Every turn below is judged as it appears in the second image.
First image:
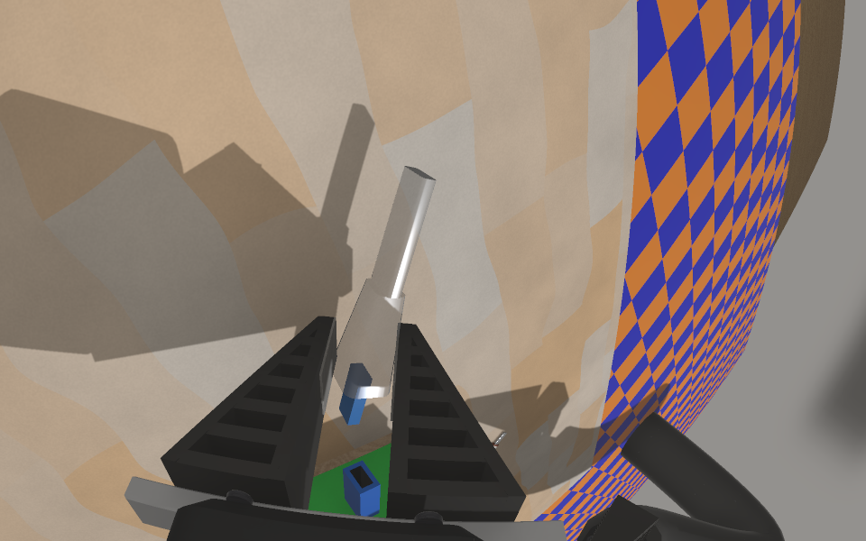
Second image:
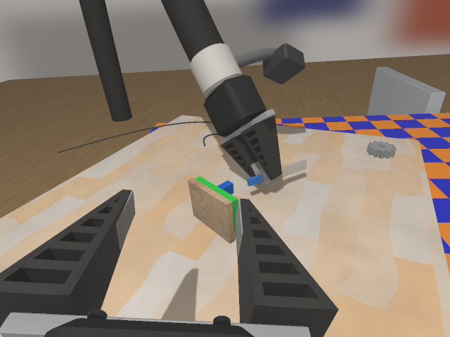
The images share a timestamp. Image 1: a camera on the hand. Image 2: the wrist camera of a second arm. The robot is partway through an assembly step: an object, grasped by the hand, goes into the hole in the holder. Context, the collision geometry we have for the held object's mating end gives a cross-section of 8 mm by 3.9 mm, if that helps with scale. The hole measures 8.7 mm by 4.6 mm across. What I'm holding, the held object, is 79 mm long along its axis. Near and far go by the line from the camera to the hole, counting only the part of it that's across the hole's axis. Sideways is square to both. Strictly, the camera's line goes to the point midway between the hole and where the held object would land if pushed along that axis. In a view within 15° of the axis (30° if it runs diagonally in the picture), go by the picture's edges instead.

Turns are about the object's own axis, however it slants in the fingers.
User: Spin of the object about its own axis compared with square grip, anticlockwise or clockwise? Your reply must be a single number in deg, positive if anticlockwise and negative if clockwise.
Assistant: -28
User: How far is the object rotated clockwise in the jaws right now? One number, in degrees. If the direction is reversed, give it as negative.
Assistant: 28
